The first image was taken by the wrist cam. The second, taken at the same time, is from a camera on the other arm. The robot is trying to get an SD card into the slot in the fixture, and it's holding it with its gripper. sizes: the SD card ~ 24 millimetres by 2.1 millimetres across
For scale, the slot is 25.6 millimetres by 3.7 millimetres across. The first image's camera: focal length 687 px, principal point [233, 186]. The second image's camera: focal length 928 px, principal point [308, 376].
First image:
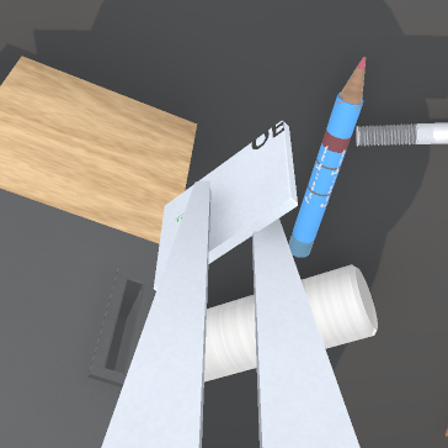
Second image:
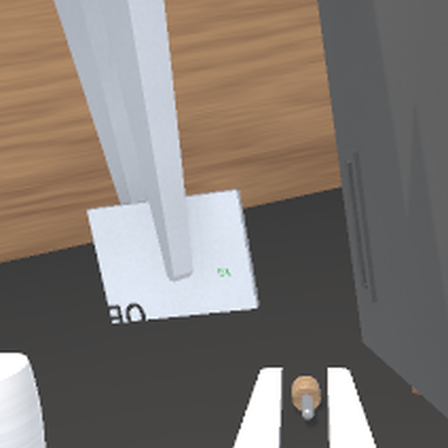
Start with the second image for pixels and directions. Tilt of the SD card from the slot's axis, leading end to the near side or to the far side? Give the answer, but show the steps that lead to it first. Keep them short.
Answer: If it were straight, the SD card would be seen about 81° from end-on
It's seen about 106° from end-on
Its tail end leans 106 - 81 = 25° to the far side, so its leading end points to the near side
Answer: Near side
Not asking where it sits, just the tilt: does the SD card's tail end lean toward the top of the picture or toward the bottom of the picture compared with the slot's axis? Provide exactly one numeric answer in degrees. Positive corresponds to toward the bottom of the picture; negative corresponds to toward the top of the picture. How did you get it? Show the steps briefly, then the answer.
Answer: Leading end at [248, 249]
30 mm back along its center line: [110, 265]
If it were straight, that would be at [98, 280]
The difference has a component of 12.5 px toward the top of the picture
At about 5.04 px/mm, that's 12.5 / 5.04 = 2.5 mm
Its tail end leans asin(2.5 / 30) = 5° that way, so its leading end points toward the bottom of the picture
Answer: -5
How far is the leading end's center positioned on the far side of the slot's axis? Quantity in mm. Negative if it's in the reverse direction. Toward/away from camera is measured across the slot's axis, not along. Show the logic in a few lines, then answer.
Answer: The second image: leading end at [248, 249], slot at [356, 226]
The first image: leading end at [162, 247], slot at [125, 322]
Let g be the gap along the axis, d the offset away from the second image's camera, and s the offset downward in the second image
s ≈ 0.2 mm
In the second image it looks 22.0 mm out along the axis: 0.96 g + 0.28 d = 22.0
In the first image it looks 0.2 mm across the axis (right is positive): 0.93 d - 0.38 s = 0.2
Solving: g = 22.8 mm, d = 0.3 mm
Answer: 0.3
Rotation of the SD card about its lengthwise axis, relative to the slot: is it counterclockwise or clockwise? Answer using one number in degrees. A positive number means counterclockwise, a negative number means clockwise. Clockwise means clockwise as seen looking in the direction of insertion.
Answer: 3
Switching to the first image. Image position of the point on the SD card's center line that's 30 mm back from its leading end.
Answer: [281, 165]
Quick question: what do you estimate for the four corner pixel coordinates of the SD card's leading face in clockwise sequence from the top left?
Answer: [163, 206], [170, 212], [160, 295], [152, 289]
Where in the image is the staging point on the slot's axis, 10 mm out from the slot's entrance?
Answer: [140, 291]
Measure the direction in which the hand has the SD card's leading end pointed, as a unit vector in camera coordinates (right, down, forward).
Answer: [-0.75, 0.53, 0.40]
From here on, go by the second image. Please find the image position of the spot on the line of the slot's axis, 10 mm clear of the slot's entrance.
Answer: [309, 235]
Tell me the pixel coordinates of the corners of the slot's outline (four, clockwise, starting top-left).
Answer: [345, 162], [351, 164], [366, 287], [361, 283]
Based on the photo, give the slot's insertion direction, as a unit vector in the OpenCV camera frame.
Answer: [0.95, -0.23, 0.20]
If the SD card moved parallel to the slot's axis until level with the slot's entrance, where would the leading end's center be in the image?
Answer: [356, 227]
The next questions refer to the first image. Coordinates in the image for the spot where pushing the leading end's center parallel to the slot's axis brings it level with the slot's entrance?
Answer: [127, 321]
